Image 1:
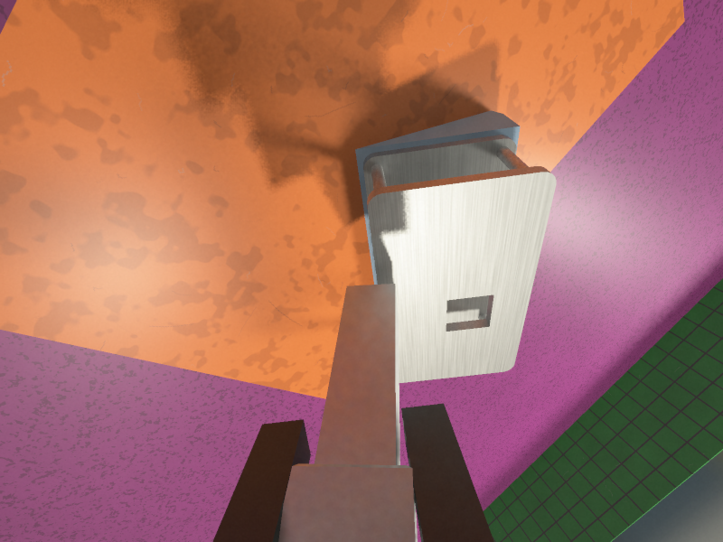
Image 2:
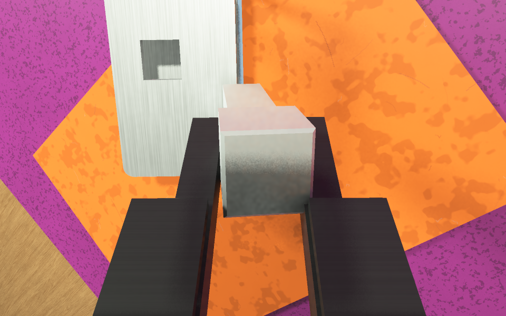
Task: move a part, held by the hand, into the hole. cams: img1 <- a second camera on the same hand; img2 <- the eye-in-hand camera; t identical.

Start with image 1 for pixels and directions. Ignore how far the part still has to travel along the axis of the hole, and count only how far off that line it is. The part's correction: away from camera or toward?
Away from the camera.
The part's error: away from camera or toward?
Toward the camera.
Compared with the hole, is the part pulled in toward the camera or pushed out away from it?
Pulled in
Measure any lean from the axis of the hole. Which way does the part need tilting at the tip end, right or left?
Left
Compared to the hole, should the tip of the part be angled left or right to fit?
Left.
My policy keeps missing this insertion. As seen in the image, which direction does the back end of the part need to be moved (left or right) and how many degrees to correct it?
Right, 5 degrees
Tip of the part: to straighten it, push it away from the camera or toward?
Toward
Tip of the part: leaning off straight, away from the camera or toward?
Away
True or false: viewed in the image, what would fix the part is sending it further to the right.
True
